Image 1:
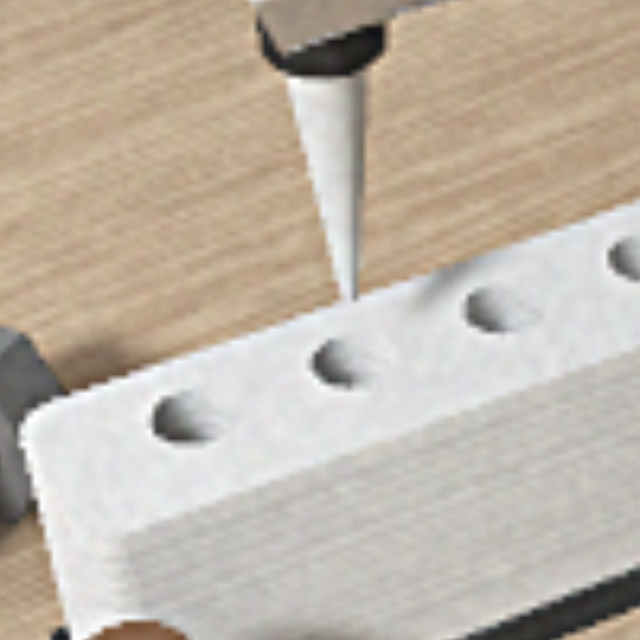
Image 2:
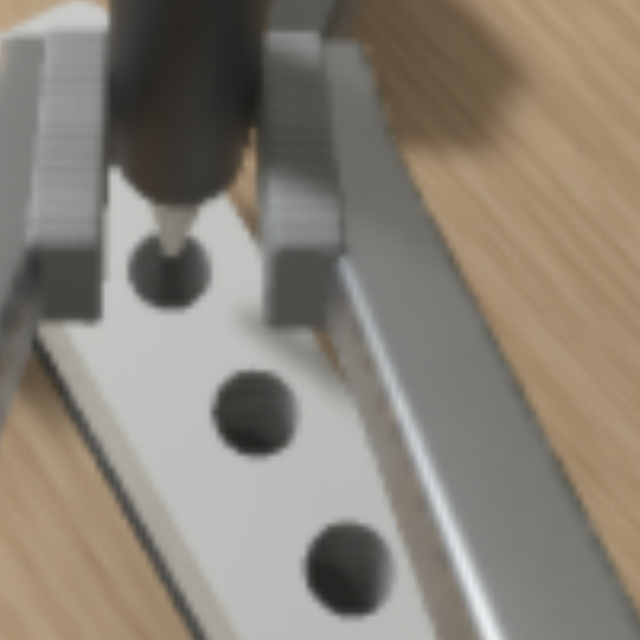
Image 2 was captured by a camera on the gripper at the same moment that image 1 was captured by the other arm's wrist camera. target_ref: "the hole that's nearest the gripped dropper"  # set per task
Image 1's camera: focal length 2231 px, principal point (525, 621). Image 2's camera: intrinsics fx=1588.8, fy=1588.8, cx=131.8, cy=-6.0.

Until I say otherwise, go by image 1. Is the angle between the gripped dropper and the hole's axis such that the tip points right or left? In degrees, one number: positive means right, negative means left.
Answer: 0

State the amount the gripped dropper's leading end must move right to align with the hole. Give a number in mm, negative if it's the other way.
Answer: -0.3
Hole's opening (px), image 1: (354, 360)
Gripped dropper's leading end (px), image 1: (350, 297)
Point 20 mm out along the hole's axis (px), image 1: (341, 240)
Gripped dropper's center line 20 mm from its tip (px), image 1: (337, 170)
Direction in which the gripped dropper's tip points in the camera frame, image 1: [0.03, 0.70, 0.71]
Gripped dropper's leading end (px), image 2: (171, 248)
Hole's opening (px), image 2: (169, 269)
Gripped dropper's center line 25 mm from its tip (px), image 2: (176, 184)
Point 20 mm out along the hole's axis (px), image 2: (173, 223)
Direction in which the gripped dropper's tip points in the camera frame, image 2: [0.00, 0.46, 0.89]
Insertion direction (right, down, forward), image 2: [0.00, 0.46, 0.89]
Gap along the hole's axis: 10.8 mm
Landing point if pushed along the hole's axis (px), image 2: (169, 272)
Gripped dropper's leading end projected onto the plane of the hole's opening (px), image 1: (356, 360)
